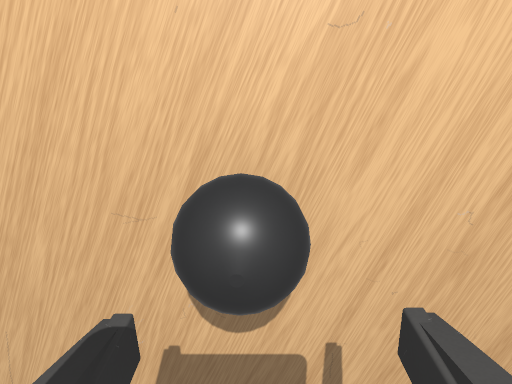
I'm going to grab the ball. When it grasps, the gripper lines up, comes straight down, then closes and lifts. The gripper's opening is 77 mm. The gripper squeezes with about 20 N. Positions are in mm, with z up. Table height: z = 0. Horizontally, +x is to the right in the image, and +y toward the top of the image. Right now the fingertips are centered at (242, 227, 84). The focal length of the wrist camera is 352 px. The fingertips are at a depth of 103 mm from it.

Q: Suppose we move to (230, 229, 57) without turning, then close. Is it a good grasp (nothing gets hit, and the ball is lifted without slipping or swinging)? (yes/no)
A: no

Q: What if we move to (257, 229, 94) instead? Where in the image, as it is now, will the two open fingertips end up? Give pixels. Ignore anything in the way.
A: (180, 356) and (470, 351)

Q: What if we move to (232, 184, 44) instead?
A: (156, 351) and (330, 348)
